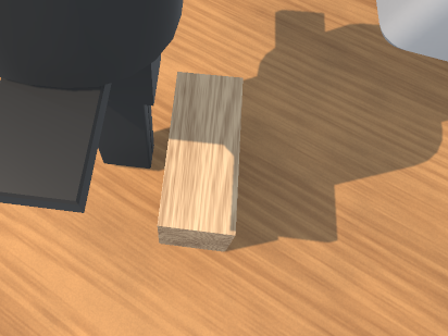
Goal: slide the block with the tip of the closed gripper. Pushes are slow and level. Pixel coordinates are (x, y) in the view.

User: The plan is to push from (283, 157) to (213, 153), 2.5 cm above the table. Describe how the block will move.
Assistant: It slides along with almost no turn.
